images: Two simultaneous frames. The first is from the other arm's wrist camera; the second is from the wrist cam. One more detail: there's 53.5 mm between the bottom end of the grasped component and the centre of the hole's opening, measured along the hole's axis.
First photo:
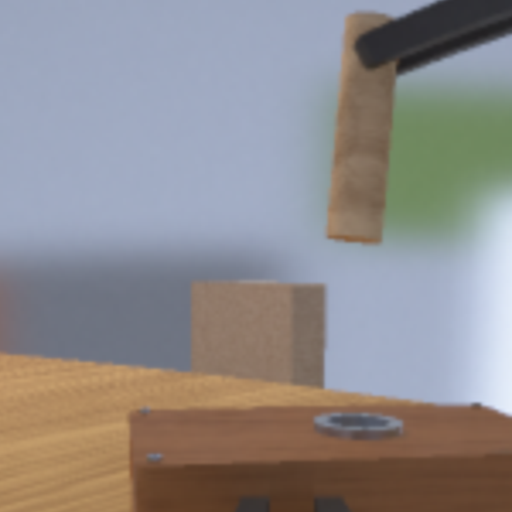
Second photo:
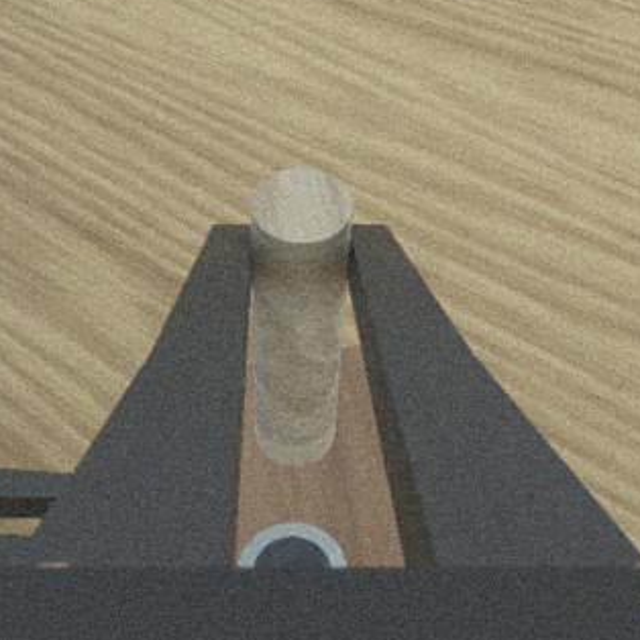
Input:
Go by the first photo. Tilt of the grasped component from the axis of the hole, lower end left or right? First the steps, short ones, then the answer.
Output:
Lower end at [353, 239]
50 mm back along its center line: [367, 78]
If it were straight, that would be at [356, 75]
The difference has a component of 11.8 px right
At about 3.4 px/mm, that's 11.8 / 3.4 = 3.5 mm
Its rear end leans asin(3.5 / 50) = 4° that way, so its lower end points left
Answer: Left
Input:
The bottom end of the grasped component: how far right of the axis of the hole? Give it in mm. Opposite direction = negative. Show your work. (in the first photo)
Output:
Lower end at [353, 239], hole at [358, 421]
Gap along the axis ≈ 53.5 mm
Pushed straight in, it lands at [348, 419]
Its miss has a component of 9.8 px left
Scale that way ≈ 3.34 px/mm
Offset = 9.8 / 3.34 = 2.9 mm
Answer: -2.9
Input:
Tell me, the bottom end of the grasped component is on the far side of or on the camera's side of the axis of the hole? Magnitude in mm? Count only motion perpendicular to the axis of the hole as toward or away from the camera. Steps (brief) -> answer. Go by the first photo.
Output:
The first photo: lower end at [353, 239], hole at [358, 421]
The second photo: lower end at [294, 430], hole at [292, 572]
Let g be the gap along the axis, d the offset away from the first photo's camera, and s the offset to the right in the first photo
s ≈ -2.9 mm
In the first photo it looks 53.0 mm out along the axis: 0.98 g + 0.19 d = 53.0
In the second photo it looks 2.7 mm across the axis (right is positive): 0.98 d - 0.19 s = 2.7
Solving: g = 53.7 mm, d = 2.2 mm
Answer: Far side, 2.2 mm
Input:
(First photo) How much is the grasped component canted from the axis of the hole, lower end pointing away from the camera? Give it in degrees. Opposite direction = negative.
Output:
-3
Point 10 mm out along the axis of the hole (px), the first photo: [359, 387]
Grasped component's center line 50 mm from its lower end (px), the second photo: [299, 278]
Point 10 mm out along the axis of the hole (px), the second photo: [290, 550]
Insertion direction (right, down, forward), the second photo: [0.05, 0.74, 0.67]
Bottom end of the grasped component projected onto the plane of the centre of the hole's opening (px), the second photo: [302, 562]
